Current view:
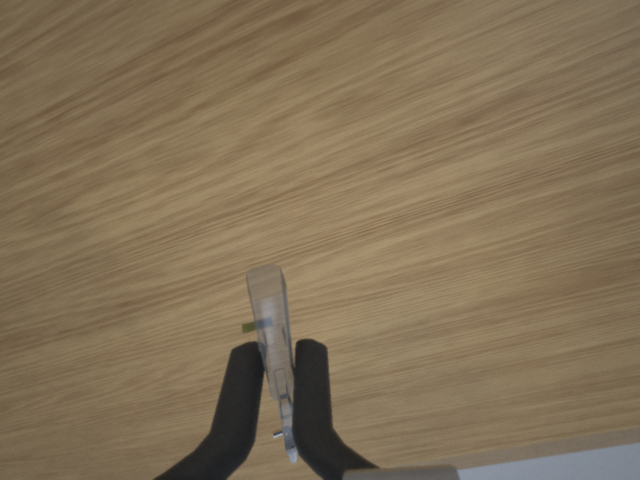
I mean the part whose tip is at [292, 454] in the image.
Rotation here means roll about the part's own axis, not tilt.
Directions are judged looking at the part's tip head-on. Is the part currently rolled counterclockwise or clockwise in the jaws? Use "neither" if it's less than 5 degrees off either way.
Clockwise
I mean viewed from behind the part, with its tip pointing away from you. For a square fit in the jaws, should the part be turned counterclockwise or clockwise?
Clockwise
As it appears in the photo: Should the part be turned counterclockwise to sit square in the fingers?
No
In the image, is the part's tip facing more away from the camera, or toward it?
Away
